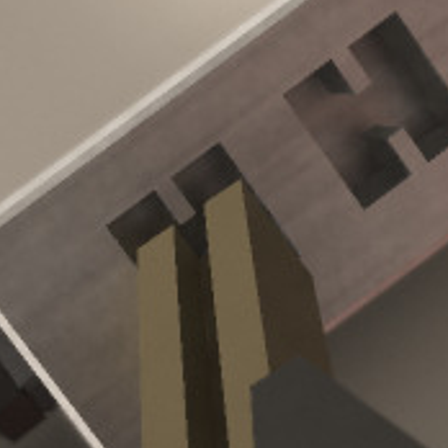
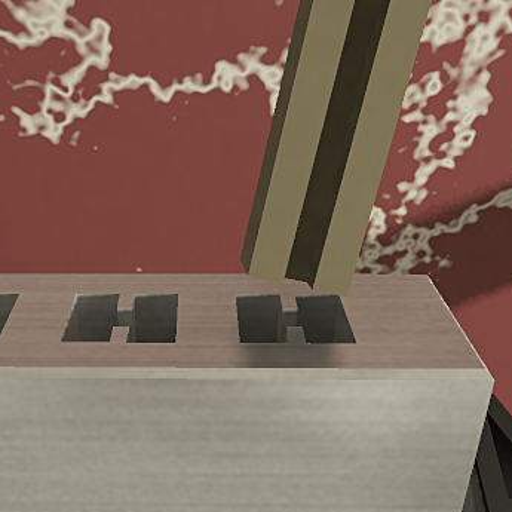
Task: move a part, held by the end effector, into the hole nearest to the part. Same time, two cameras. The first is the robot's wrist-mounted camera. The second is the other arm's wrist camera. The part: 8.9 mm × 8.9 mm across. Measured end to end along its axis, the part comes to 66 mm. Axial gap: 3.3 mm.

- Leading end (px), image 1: (225, 262)
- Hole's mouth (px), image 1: (204, 241)
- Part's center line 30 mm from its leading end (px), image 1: (246, 441)
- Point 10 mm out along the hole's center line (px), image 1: (215, 250)
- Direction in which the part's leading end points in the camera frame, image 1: [-0.09, -0.45, 0.89]
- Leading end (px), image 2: (290, 276)
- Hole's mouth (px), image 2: (292, 317)
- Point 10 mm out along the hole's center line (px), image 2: (300, 212)
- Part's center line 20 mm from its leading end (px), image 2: (350, 43)
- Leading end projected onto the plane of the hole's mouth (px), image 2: (288, 308)
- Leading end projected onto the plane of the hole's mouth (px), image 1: (221, 259)

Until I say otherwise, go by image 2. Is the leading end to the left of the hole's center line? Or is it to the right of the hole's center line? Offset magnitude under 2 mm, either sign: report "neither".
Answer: neither

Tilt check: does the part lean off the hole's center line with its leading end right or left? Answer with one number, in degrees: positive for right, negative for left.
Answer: -10

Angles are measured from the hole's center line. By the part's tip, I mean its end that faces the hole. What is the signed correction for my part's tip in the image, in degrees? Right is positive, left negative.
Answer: 10°

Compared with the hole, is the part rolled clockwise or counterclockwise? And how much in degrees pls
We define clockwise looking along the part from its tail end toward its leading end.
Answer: 0°

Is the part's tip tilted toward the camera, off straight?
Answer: Yes.

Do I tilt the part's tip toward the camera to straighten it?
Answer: No.

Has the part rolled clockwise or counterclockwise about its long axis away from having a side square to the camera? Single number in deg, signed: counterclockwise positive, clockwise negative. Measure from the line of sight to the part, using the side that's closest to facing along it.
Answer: 10

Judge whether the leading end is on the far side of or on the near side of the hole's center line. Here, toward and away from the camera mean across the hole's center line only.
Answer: Far side

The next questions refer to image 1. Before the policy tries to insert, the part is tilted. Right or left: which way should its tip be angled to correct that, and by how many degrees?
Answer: Left, 3 degrees

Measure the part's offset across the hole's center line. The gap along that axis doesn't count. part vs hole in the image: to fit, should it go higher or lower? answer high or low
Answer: high

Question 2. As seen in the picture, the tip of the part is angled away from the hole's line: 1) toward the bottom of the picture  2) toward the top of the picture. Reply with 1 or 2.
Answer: 2

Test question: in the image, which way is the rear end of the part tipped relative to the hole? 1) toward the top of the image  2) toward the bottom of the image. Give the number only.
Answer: 2
